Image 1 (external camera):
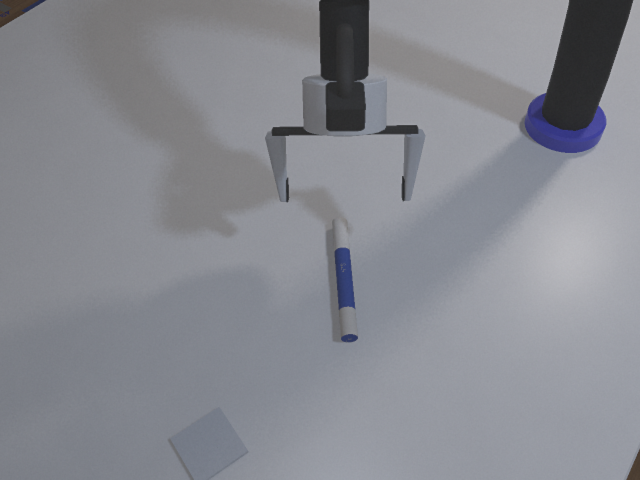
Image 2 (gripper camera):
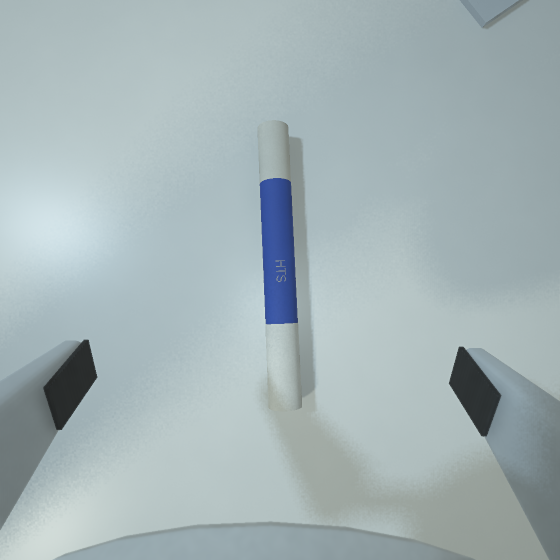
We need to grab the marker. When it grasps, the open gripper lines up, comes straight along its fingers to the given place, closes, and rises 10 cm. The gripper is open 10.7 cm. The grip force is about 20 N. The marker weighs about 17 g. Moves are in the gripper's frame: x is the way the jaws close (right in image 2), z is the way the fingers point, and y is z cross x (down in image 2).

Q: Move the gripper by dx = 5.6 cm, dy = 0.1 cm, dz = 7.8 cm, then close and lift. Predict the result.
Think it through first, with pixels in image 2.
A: Open fingertips: (280, 264) and (497, 269)
Their height above the table: 1.1 cm
Way in: a finger hits the marker at (279, 284).
Answer: A finger hits the marker on the way in.

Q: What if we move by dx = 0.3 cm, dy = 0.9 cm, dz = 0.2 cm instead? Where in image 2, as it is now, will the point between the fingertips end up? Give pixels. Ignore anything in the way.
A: (282, 382)

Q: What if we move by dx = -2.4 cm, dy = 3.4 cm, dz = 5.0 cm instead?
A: (222, 353)

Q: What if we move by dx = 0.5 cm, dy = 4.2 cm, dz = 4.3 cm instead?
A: (284, 377)

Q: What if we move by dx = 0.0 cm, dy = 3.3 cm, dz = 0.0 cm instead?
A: (272, 442)

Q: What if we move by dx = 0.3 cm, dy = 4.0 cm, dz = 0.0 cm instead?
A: (282, 457)

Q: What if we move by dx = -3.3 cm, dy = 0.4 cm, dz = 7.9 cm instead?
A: (209, 267)

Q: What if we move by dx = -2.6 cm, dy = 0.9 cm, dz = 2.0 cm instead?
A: (202, 346)
